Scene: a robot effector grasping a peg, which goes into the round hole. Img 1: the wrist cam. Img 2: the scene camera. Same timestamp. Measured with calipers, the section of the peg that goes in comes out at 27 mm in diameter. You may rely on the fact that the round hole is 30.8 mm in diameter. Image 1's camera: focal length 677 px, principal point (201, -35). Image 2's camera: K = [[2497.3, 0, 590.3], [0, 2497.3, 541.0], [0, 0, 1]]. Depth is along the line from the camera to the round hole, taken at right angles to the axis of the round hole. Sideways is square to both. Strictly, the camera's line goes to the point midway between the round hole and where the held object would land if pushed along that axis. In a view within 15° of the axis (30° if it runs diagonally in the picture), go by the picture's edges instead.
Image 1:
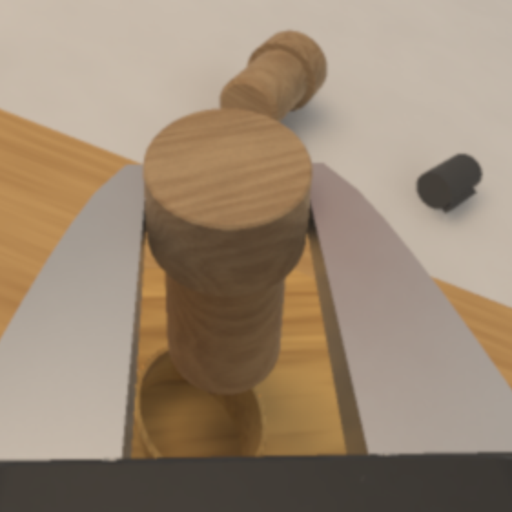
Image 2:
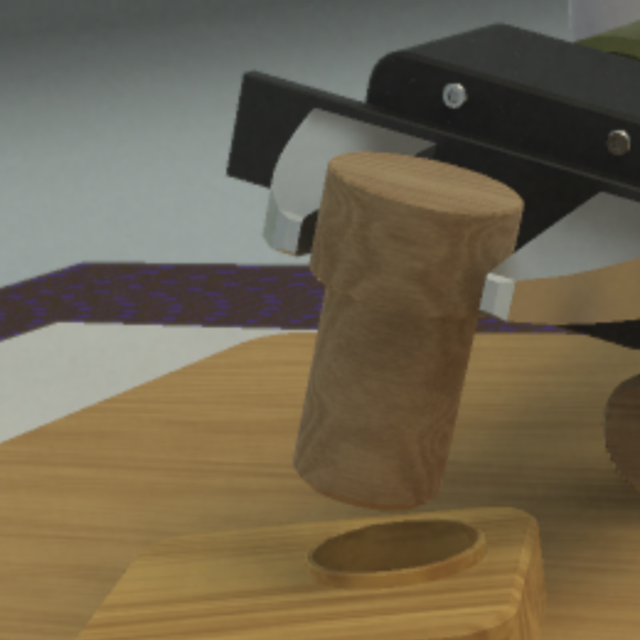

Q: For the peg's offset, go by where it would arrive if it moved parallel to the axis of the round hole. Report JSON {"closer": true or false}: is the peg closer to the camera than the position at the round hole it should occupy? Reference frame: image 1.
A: {"closer": false}
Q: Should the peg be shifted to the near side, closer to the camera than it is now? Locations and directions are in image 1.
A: Yes
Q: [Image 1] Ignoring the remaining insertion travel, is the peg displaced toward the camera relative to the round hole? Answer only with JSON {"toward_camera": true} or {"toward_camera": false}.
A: {"toward_camera": false}
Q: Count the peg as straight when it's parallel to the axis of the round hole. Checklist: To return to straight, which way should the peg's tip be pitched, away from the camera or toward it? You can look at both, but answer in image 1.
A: The tip should be pitched 11° toward the camera.
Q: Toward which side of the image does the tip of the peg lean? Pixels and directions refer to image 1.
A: Right
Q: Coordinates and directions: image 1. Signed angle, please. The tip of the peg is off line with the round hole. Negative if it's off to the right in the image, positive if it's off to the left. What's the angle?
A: -16°
